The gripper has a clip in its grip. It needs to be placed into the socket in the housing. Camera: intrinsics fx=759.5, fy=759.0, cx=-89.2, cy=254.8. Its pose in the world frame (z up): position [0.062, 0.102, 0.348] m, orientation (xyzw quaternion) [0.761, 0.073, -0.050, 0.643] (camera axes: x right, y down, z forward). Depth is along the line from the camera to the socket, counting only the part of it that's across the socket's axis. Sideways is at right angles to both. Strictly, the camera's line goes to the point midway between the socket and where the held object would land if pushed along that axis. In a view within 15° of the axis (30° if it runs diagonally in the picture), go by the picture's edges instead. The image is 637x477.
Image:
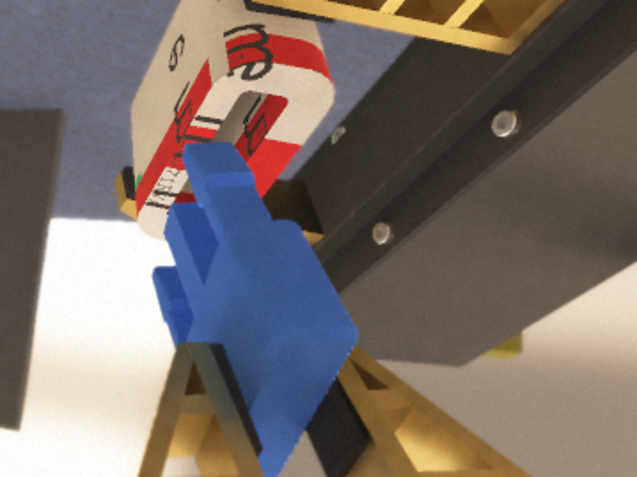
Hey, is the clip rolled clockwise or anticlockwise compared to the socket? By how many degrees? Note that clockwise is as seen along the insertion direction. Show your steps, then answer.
Across its leading end, its midline runs from [166, 216] to [210, 215]
Matched to the socket, that would run from [167, 213] to [209, 217]
So it's rolled about 9° anticlockwise
=> 9° anticlockwise
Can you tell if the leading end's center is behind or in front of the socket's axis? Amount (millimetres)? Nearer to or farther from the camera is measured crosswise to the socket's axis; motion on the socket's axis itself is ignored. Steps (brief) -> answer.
Leading end at [188, 215], socket at [222, 162]
Gap along the axis ≈ 18.1 mm
Pushed straight in, it lands at [180, 141]
Its miss has a component of 27.7 px toward the viewer
Scale that way ≈ 3.66 px/mm
Offset = 27.7 / 3.66 = 7.6 mm
=> 7.6 mm in front
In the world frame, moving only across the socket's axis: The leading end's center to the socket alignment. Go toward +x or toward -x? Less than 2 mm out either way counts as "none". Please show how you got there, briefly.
Move to the right ≈ 6.7 mm, along [0.88, 0.42, -0.21]
Move away from the viewer ≈ 7.6 mm, along [0.47, -0.79, 0.39]
x: 6.7 × 0.88 + 7.6 × 0.47 = 9.5 mm
=> +x
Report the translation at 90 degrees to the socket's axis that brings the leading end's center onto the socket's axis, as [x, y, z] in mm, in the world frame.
[9.5, -3.1, 1.5]
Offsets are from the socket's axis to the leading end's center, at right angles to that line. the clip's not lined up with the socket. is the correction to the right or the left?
to the right
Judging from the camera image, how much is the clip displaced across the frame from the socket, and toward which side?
6.7 mm toward the left
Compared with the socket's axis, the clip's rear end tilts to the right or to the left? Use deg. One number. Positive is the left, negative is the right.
-11
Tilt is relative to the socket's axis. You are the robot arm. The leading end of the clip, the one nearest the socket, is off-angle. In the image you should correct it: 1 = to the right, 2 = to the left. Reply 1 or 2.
1
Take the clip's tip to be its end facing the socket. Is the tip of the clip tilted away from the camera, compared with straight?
Yes
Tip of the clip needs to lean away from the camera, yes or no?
No
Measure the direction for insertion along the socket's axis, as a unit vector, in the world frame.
[0.00, -0.44, -0.90]
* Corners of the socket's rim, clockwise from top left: [243, 89], [292, 98], [204, 223], [164, 216]
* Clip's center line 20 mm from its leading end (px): [223, 301]
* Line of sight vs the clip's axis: 45°
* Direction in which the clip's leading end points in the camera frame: [-0.01, -0.70, 0.72]
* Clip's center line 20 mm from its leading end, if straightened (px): [198, 313]
